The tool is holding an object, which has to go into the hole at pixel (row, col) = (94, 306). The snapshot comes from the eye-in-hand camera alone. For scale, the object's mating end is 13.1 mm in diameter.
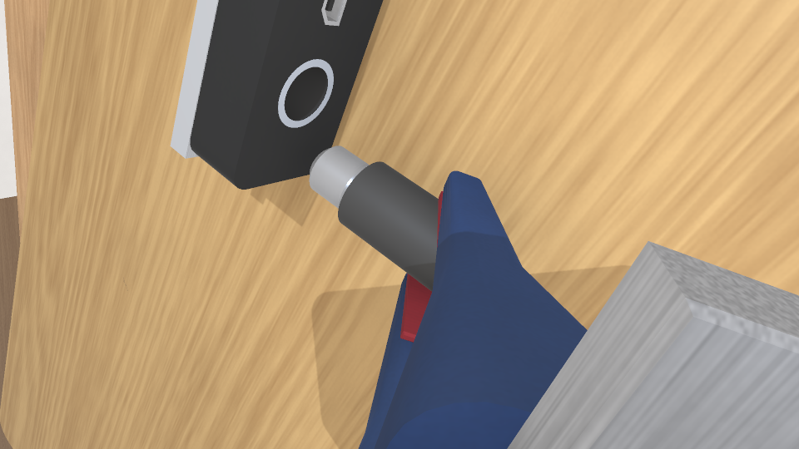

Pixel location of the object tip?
(322, 164)

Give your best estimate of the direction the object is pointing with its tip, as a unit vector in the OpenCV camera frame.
[-0.76, -0.54, 0.36]

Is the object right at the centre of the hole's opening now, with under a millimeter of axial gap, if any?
No

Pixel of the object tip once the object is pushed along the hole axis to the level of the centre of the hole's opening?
(305, 152)

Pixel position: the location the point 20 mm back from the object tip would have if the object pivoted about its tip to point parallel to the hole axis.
(382, 208)

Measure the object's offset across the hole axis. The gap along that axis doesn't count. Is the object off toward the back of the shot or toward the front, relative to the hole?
Toward the back

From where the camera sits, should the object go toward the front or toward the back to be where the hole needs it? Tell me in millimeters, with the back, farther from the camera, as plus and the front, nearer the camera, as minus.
-13.3 mm

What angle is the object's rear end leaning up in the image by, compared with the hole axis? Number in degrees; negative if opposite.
+0.7

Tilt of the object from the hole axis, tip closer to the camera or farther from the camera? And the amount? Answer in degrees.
0.2° farther

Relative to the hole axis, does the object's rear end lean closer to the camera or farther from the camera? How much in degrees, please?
0.2° closer
